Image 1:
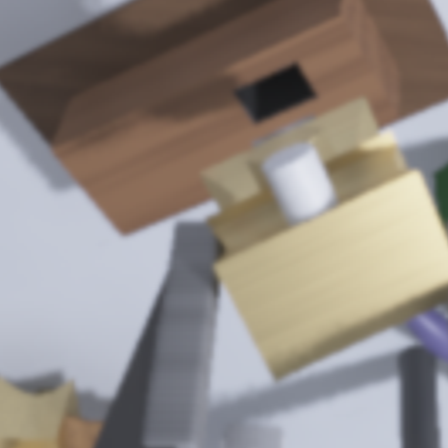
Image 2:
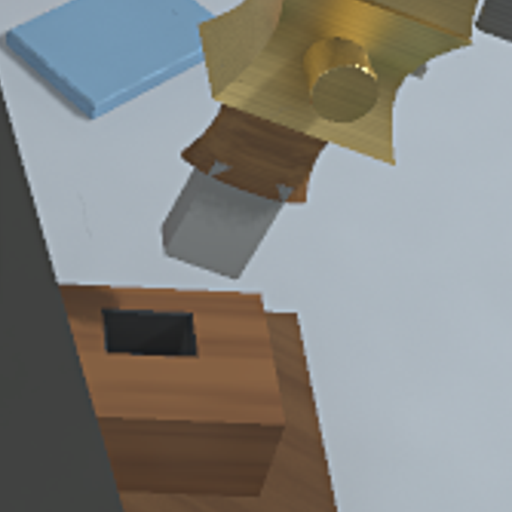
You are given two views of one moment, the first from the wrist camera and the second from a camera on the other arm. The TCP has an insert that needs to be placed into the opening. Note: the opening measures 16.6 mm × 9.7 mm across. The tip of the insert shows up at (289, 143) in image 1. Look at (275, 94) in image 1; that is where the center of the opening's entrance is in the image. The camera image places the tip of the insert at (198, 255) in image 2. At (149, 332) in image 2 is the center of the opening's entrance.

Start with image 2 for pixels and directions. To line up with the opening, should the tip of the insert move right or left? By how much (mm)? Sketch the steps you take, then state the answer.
Leading end at (198, 255), opening at (149, 332)
Gap along the axis ≈ 23.4 mm
Pushed straight in, it lands at (176, 335)
Its miss has a component of 27.0 px right
Scale that way ≈ 5.36 px/mm
Offset = 27.0 / 5.36 = 5.0 mm
Answer: Left, 5.0 mm

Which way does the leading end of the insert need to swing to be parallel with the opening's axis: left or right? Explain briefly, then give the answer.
Leading end at (198, 255)
50 mm back along its center line: (330, 28)
If it were straight, that would be at (253, 49)
The difference has a component of 72.1 px right
At about 6.36 px/mm, that's 72.1 / 6.36 = 11.3 mm
Its back end leans asin(11.3 / 50) = 13° that way, so its leading end points left
Answer: Right

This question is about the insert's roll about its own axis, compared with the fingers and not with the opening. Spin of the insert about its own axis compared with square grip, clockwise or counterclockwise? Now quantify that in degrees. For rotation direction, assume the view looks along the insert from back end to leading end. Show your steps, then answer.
Across its leading end, its midline runs from (162, 243) to (232, 267)
Square in the fingers, that would run from (164, 235) to (231, 275)
So it's rolled about 23° counterclockwise
Answer: Counterclockwise, 23°

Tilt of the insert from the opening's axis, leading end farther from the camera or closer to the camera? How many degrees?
Closer, 16°

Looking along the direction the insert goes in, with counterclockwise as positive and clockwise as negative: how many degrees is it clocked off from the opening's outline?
-5°

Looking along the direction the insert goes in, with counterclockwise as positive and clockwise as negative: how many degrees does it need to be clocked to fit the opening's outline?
5°
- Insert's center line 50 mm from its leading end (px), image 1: (320, 220)
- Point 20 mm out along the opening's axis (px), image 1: (269, 142)
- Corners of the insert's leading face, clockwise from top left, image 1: (253, 141), (311, 114), (325, 144), (267, 171)
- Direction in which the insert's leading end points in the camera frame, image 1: [-0.16, -0.38, 0.91]
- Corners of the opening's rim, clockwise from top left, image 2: (104, 310), (189, 314), (195, 355), (107, 351)
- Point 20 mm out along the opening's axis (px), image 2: (166, 264)
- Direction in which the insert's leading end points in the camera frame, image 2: [-0.35, 0.81, 0.47]
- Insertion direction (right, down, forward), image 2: [-0.06, 0.74, 0.67]
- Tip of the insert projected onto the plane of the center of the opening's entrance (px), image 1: (295, 86)
